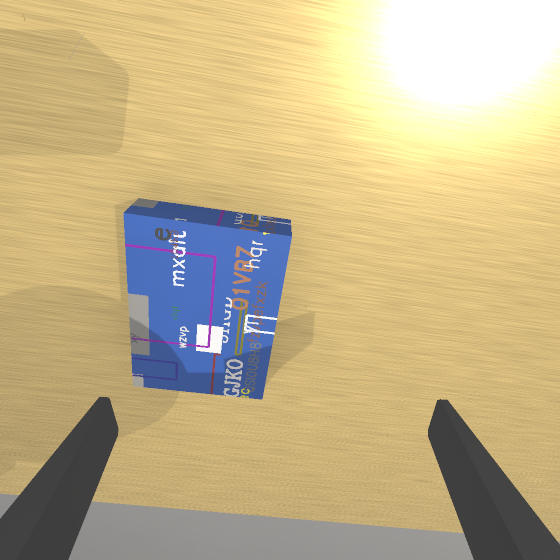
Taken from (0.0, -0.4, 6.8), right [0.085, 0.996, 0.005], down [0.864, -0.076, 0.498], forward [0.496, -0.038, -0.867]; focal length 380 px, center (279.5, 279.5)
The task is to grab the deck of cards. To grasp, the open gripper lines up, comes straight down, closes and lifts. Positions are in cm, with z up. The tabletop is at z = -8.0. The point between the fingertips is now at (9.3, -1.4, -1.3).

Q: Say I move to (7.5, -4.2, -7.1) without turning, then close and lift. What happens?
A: It's held firmly, and lifts cleanly.
